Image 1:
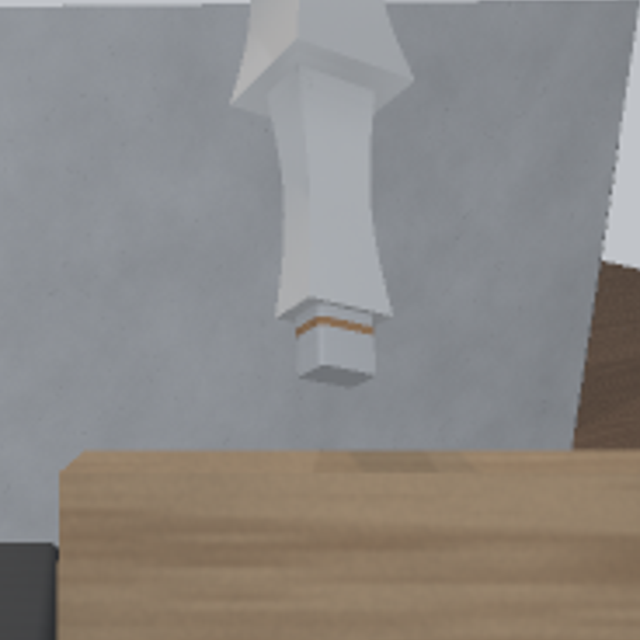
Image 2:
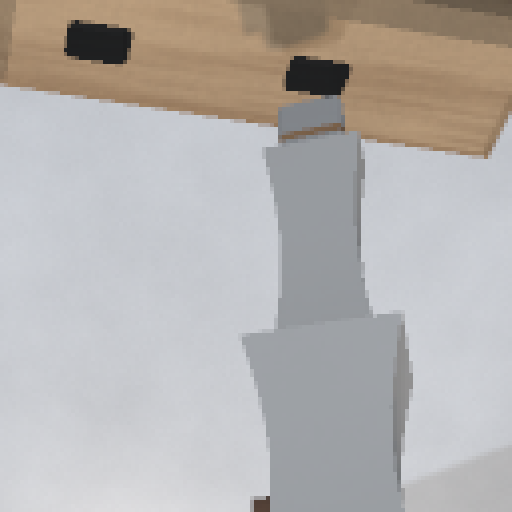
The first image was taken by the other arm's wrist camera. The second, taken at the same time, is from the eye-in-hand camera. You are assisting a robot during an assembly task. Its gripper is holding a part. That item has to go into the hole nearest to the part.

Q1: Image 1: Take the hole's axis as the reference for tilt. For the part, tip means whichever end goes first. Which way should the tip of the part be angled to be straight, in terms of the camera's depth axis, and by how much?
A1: Away from the camera, 11°

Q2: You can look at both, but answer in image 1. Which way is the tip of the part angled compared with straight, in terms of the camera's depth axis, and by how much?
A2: Toward the camera, 11°

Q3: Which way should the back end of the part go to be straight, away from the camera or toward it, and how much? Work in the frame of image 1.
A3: Toward the camera, 11 degrees.

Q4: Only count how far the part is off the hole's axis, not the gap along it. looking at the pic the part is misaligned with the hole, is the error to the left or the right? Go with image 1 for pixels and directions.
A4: to the right

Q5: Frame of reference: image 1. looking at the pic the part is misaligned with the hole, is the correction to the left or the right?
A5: to the left

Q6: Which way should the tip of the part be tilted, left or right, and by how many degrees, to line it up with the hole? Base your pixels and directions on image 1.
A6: Left, 2 degrees

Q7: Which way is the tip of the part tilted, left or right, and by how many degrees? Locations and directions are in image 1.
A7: Right, 2 degrees
